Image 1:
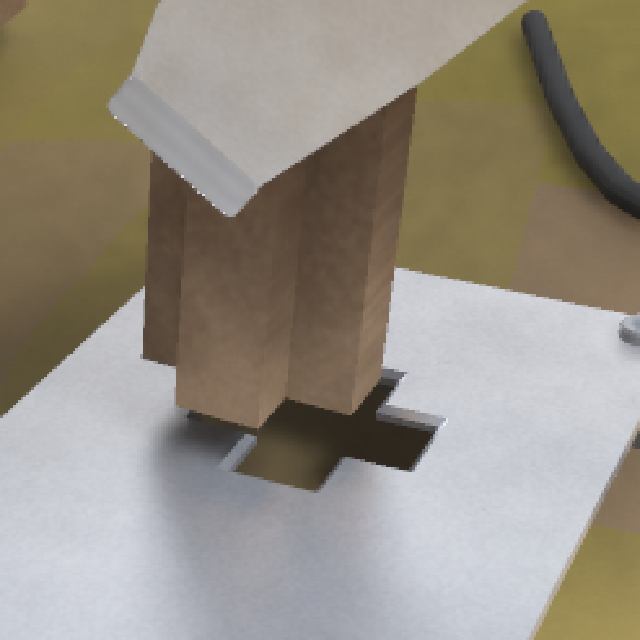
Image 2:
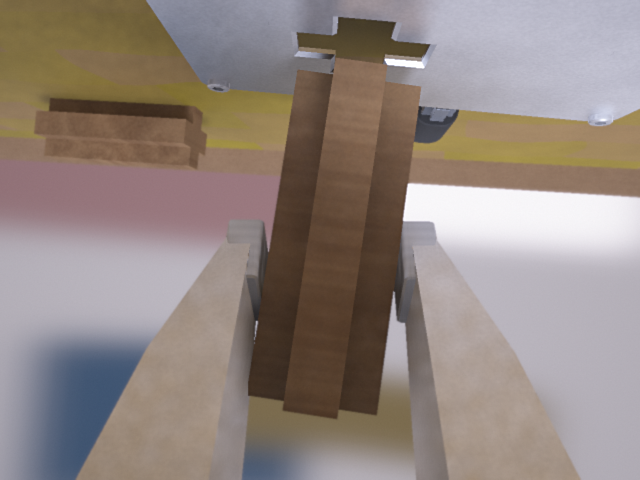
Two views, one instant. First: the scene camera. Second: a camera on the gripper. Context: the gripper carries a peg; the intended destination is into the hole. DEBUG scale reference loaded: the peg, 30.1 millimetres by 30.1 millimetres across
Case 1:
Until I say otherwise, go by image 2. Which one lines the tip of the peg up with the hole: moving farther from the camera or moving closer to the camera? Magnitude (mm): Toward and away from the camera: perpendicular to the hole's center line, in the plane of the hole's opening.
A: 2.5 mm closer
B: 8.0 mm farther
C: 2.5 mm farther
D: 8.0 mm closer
D

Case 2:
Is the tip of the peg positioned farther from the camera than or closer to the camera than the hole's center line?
Farther

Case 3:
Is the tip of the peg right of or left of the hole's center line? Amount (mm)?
Left, 0.1 mm

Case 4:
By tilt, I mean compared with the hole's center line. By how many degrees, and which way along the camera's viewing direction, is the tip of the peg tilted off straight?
4° away from the camera
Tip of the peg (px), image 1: (261, 368)
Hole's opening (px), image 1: (316, 418)
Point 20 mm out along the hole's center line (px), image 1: (318, 287)
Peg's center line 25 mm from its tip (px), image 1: (276, 197)
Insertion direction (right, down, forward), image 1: [-0.02, 0.85, 0.53]
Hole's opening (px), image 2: (361, 50)
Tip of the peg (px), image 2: (357, 87)
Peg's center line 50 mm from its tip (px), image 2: (329, 284)
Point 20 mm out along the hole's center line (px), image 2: (354, 134)
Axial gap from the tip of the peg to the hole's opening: 6.1 mm
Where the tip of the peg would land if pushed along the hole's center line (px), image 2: (360, 63)
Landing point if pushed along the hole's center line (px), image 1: (262, 406)

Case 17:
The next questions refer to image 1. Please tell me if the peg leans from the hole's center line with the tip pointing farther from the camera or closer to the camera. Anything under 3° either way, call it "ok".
ok
